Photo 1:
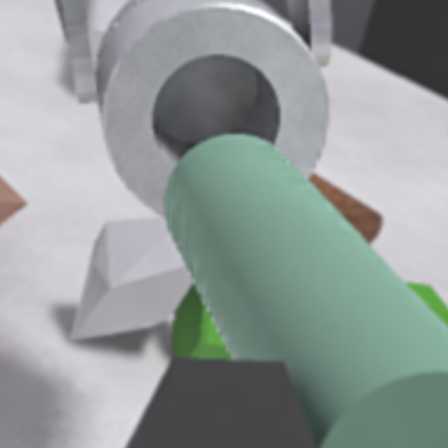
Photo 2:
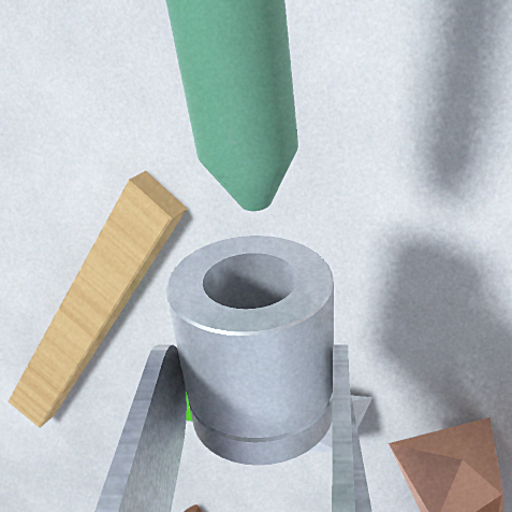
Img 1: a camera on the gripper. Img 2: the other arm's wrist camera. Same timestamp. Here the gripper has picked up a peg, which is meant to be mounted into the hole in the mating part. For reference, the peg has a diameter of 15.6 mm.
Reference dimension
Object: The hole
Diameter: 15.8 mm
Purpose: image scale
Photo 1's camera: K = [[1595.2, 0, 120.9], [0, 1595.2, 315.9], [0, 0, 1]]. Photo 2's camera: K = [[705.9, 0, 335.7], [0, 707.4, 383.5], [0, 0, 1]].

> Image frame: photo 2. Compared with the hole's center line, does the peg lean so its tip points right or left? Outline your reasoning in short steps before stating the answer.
Tip at (255, 203)
20 mm back along its center line: (237, 77)
If it were straight, that would be at (244, 76)
The difference has a component of 7.4 px left
At about 7.07 px/mm, that's 7.4 / 7.07 = 1.0 mm
Its back end leans asin(1.0 / 20) = 3° that way, so its tip points right
Answer: right
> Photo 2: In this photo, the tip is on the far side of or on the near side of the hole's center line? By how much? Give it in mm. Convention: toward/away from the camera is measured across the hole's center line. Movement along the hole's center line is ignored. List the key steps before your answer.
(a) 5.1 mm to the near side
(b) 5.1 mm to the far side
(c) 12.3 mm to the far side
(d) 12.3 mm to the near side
Photo 2: tip at (255, 203), hole at (250, 279)
Photo 1: tip at (220, 185), hole at (216, 119)
Let g be the gap along the axis, d the offset away from photo 2's camera, and s the offset to the right in photo 2
s ≈ 2.1 mm
In photo 2 it looks 12.1 mm out along the axis: 0.81 g + 0.58 d - 0.01 s = 12.1
In photo 1 it looks 7.0 mm out along the axis: 0.22 g + 0.96 d - 0.2 s = 7.0
Solving: g = 11.3 mm, d = 5.1 mm
Answer: b
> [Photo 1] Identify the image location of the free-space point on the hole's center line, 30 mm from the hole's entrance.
(245, 175)
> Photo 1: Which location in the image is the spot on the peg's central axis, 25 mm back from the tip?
(257, 238)
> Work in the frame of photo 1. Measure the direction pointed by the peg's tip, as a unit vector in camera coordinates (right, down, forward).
[-0.09, -0.30, 0.95]
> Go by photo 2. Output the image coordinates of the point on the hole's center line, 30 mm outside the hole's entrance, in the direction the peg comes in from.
(231, 101)
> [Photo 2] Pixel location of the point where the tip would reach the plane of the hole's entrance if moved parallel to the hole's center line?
(261, 261)
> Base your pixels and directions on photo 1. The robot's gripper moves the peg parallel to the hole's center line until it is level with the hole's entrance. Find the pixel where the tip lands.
(210, 163)
